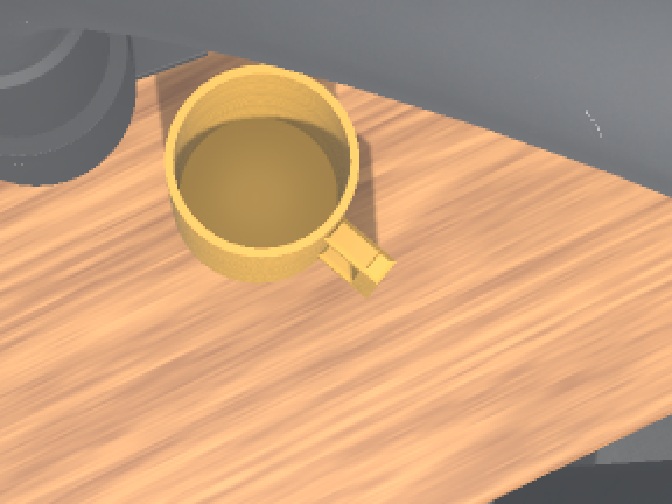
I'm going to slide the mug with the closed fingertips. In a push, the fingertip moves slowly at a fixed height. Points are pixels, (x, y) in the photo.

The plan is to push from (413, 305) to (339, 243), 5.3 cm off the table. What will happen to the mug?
It slides along with almost no turn.
